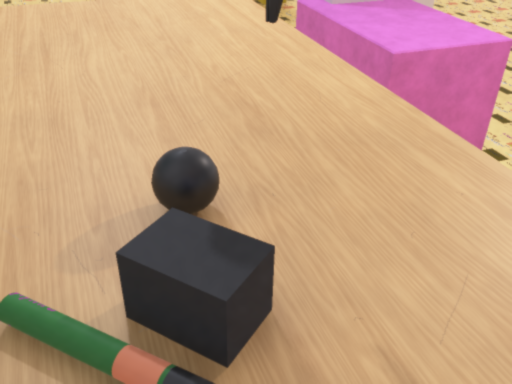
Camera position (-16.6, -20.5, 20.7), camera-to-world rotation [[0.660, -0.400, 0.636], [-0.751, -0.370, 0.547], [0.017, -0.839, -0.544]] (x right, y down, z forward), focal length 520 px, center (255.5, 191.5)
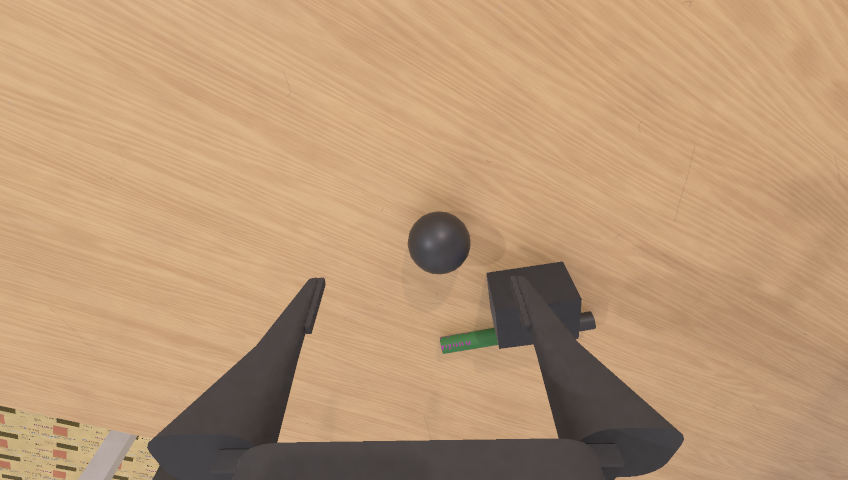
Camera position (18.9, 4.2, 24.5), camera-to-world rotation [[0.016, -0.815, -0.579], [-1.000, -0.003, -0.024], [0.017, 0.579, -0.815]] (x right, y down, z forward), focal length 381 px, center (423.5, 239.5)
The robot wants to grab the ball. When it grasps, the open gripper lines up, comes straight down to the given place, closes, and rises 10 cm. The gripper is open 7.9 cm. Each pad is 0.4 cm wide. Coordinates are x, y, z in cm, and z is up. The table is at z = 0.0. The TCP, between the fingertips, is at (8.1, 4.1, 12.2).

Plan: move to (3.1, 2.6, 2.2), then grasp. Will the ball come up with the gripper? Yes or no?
Yes

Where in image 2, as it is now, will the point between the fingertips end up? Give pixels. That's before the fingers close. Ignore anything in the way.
(437, 240)

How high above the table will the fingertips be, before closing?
2.2 cm

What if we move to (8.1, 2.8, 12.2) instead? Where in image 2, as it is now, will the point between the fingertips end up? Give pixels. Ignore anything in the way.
(446, 279)

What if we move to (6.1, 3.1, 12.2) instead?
(439, 312)

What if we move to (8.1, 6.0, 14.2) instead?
(368, 313)

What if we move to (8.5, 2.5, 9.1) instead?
(449, 230)
